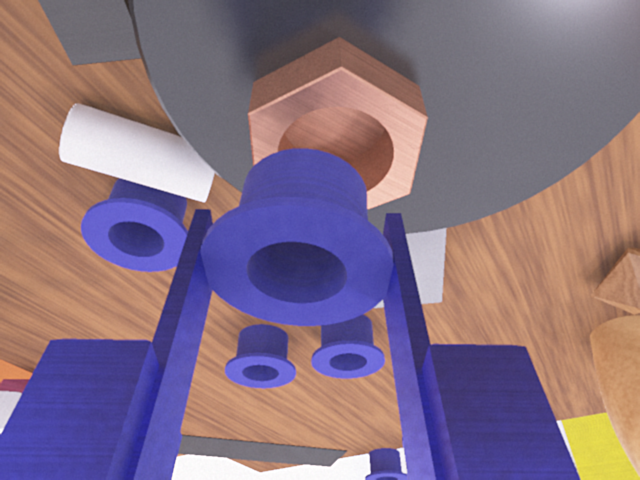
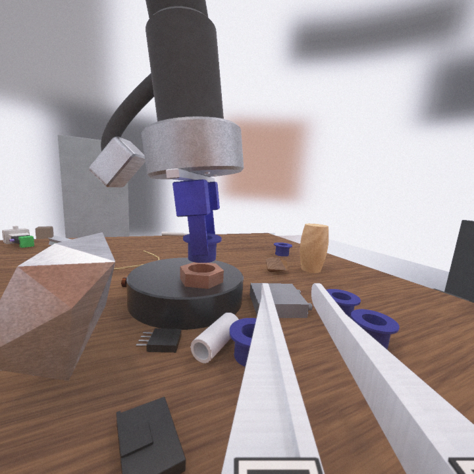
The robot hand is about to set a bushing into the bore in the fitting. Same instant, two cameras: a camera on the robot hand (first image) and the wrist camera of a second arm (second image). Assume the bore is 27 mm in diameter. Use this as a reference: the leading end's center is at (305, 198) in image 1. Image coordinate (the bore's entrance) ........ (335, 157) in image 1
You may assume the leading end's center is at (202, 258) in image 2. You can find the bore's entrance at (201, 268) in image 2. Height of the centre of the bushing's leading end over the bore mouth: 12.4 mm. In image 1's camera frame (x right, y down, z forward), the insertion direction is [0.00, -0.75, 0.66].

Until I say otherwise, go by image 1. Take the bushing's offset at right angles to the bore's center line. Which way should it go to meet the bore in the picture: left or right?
Right
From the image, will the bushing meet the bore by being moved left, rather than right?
No
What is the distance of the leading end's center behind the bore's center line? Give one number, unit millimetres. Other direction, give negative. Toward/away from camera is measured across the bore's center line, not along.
1.2
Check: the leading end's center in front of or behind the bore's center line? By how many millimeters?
behind, 1.2 mm
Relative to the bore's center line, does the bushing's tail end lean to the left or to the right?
left
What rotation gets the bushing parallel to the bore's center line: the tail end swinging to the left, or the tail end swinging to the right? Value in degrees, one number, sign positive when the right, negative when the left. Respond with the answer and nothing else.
3
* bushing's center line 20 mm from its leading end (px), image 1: (297, 271)
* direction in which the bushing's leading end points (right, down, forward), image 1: [0.05, -0.75, 0.66]
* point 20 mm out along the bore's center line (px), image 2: (202, 248)
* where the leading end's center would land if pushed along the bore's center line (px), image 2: (201, 270)
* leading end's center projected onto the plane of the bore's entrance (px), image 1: (306, 161)
